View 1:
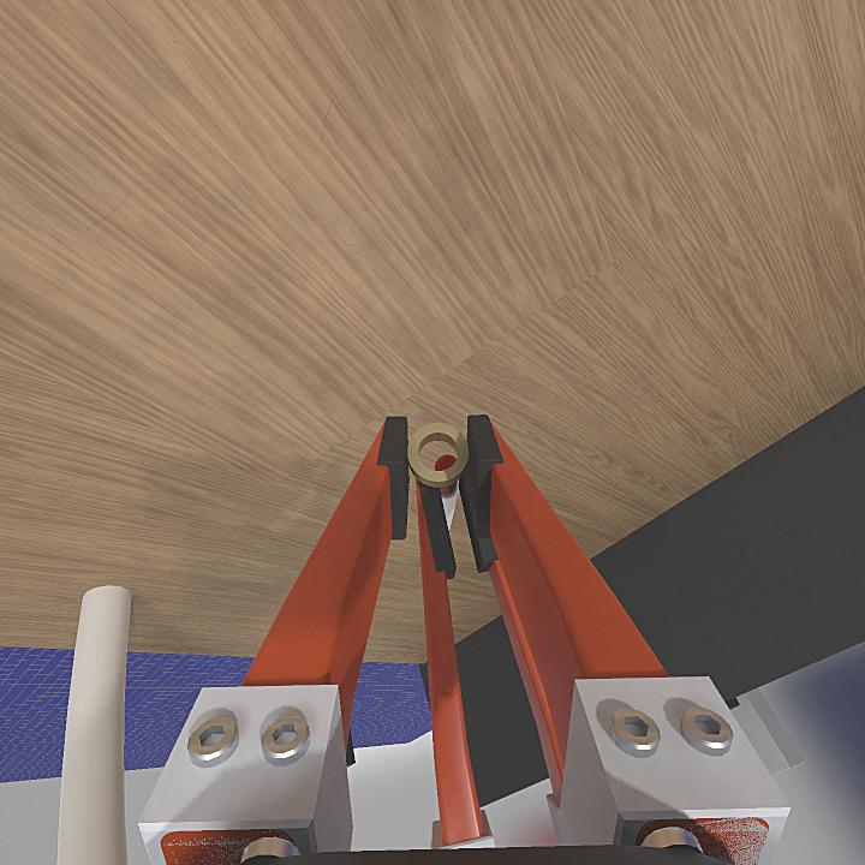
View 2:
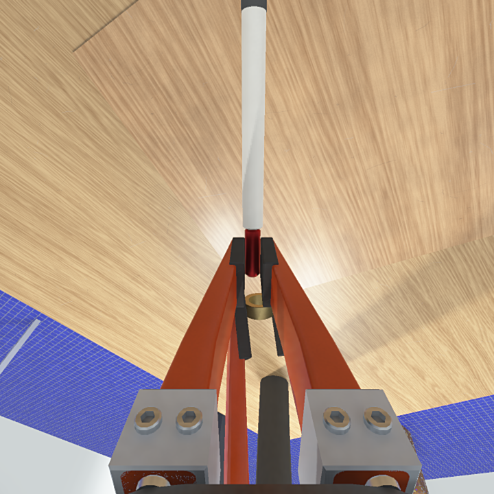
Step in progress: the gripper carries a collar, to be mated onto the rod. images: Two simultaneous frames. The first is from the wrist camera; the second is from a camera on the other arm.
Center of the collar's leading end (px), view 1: (437, 458)
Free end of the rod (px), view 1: (447, 465)
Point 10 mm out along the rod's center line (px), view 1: (448, 457)
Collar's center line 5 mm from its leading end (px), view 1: (438, 454)
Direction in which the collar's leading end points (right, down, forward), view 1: [0.00, 0.33, 0.95]
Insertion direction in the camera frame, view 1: [0.00, 0.33, 0.95]
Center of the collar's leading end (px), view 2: (258, 299)
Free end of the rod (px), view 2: (252, 275)
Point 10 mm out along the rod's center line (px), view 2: (252, 291)
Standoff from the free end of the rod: 0.0149 m
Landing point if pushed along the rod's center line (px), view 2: (259, 276)
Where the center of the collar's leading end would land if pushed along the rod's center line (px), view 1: (437, 470)
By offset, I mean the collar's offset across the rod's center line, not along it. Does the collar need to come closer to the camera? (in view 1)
No.
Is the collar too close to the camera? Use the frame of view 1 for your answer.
Yes.
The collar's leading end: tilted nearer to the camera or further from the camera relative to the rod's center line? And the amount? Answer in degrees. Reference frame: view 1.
0°
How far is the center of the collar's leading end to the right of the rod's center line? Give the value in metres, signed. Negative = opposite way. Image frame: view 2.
0.0040
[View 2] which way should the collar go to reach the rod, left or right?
left
